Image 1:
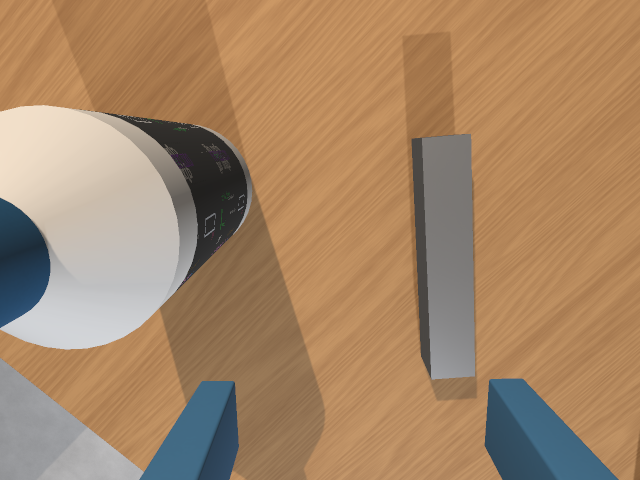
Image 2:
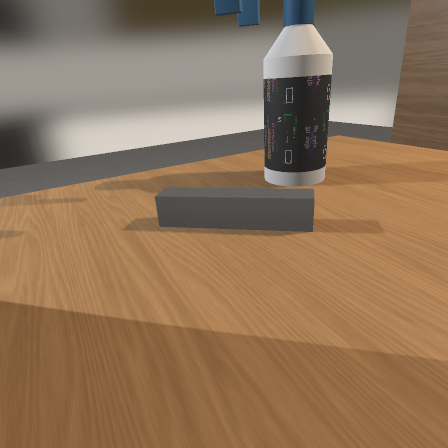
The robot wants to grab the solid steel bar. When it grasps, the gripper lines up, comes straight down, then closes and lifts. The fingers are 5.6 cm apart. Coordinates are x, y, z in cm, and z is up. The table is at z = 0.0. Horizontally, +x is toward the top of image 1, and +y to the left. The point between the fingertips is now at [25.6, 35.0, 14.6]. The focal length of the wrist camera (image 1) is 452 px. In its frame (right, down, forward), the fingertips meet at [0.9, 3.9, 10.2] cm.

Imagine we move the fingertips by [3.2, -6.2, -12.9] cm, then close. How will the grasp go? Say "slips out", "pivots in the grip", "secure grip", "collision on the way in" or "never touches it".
secure grip

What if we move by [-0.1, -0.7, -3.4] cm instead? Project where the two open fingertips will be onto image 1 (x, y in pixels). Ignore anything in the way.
[281, 352] and [470, 350]

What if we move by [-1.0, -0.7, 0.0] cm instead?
[270, 456] and [514, 454]

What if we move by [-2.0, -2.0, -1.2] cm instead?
[323, 458] and [540, 456]

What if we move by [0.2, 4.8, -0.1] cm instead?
[27, 402] and [272, 400]
